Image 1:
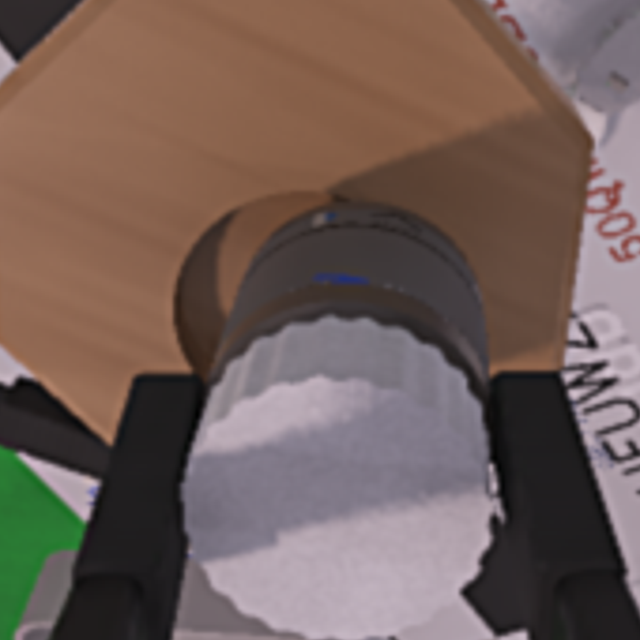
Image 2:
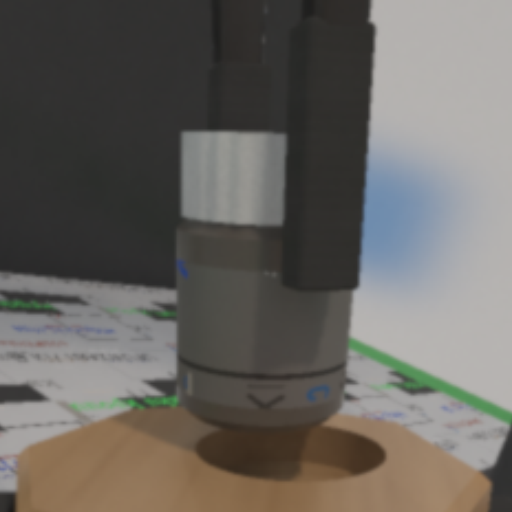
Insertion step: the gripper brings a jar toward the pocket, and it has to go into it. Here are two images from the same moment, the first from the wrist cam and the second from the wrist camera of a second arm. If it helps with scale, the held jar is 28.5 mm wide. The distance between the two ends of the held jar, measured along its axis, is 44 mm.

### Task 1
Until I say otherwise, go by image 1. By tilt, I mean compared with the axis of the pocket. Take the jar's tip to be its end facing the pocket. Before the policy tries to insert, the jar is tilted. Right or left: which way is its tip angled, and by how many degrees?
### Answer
Right, 4 degrees
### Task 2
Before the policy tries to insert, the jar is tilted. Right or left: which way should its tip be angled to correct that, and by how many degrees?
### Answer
Left, 4 degrees
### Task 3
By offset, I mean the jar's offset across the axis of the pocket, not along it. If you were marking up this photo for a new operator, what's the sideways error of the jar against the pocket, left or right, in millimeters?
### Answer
Right, 6.7 mm
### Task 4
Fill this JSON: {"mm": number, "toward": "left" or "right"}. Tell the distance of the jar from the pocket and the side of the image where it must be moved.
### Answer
{"mm": 6.7, "toward": "left"}
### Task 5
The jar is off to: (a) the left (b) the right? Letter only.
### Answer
b
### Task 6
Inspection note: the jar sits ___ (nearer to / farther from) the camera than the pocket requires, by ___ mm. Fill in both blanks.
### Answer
Nearer to, 3.3 mm
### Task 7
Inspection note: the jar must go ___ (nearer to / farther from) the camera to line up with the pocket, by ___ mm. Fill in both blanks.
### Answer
Farther from, 3.3 mm
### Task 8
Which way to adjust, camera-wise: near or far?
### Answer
Far.
